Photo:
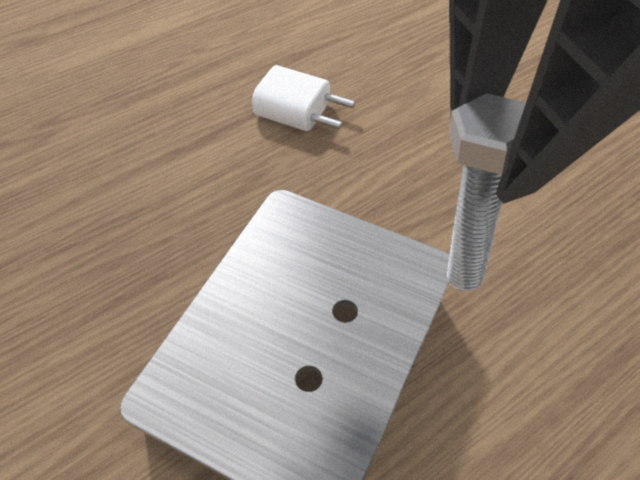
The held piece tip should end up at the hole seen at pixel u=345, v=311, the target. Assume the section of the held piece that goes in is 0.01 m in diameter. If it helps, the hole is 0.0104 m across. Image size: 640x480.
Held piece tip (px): [465, 276]
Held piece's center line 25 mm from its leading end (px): [476, 215]
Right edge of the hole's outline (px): [357, 313]
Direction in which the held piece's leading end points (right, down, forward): [0.08, 0.64, 0.77]
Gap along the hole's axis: 69 mm
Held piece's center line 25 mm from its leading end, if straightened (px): [486, 220]
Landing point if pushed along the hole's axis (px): [427, 376]
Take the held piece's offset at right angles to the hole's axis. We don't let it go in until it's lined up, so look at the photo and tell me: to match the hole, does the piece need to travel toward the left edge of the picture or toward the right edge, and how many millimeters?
Toward the left edge, 36 mm
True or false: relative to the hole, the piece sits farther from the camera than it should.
False
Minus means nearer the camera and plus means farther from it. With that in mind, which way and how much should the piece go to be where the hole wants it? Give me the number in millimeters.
+20 mm
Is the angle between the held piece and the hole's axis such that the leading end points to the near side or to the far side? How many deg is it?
3° to the near side
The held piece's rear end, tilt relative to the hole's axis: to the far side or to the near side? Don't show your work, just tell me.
Far side
